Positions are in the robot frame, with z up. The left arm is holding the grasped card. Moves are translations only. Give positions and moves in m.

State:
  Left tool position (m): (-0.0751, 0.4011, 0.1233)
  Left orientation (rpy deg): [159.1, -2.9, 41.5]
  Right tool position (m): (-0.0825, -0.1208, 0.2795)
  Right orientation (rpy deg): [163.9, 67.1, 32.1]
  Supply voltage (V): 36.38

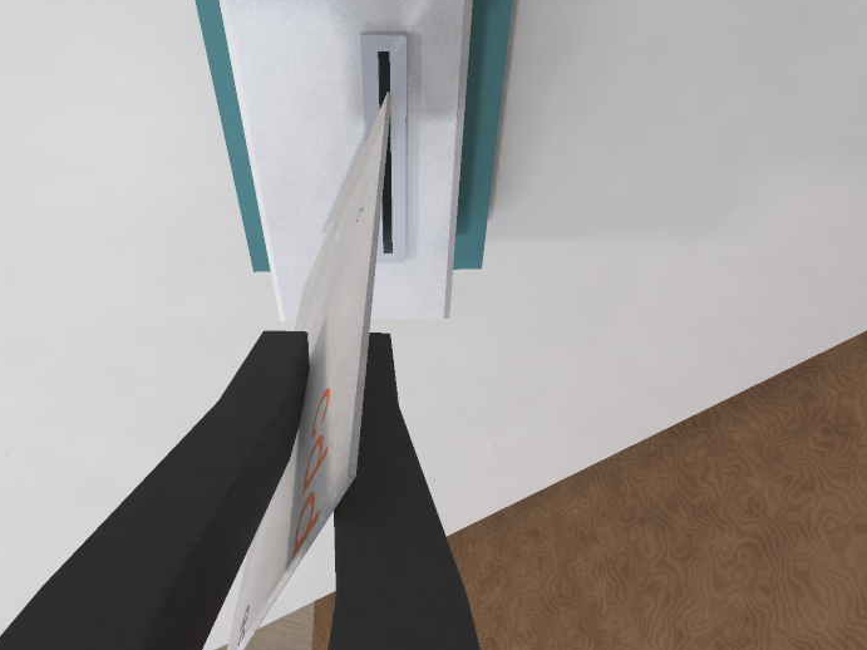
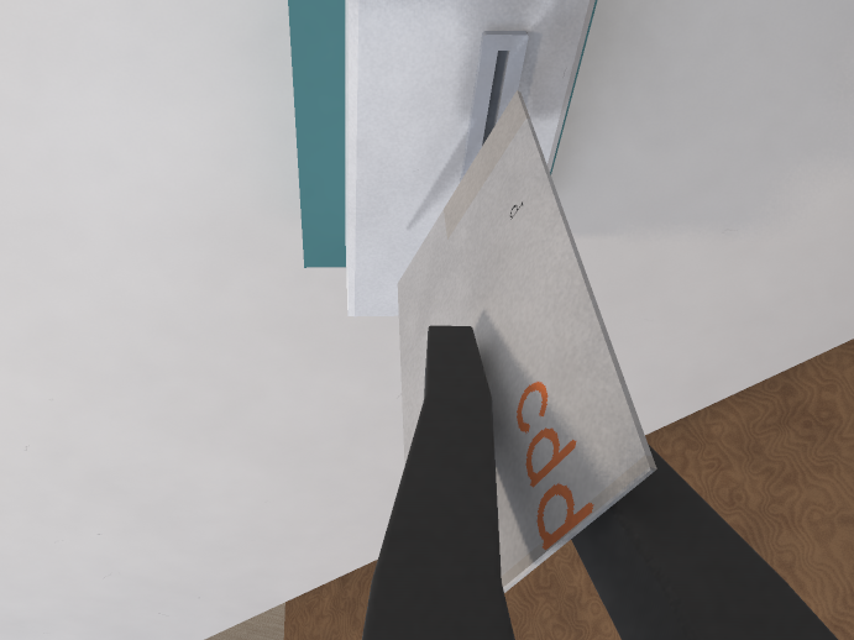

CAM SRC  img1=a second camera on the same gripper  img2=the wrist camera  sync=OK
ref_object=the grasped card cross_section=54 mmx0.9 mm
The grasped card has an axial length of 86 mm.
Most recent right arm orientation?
[163.9, 67.1, 32.1]

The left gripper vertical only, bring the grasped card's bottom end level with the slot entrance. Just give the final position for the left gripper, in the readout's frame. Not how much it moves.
(-0.0751, 0.4011, 0.1096)
